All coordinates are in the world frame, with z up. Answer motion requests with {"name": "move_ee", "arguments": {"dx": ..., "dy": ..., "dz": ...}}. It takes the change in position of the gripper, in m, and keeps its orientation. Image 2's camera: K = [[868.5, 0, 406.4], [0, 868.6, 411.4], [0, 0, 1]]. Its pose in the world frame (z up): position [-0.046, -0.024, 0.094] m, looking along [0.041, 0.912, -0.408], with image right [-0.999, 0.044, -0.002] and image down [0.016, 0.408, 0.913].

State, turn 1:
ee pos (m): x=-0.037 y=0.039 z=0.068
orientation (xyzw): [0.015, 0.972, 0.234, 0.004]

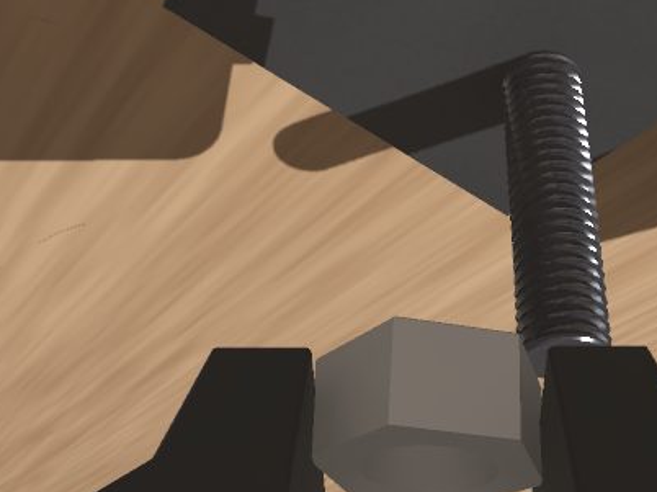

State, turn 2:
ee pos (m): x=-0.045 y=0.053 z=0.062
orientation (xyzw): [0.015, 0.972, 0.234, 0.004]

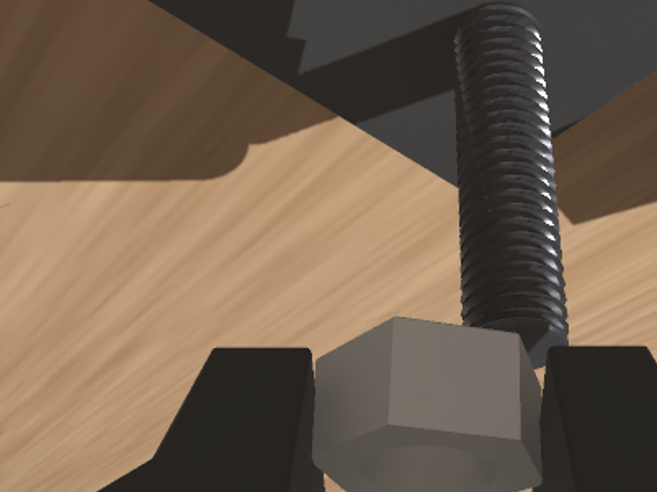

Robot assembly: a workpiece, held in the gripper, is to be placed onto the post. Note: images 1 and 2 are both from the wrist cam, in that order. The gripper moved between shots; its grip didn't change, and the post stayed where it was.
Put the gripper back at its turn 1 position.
{"name": "move_ee", "arguments": {"dx": 0.008, "dy": -0.014, "dz": 0.006}}
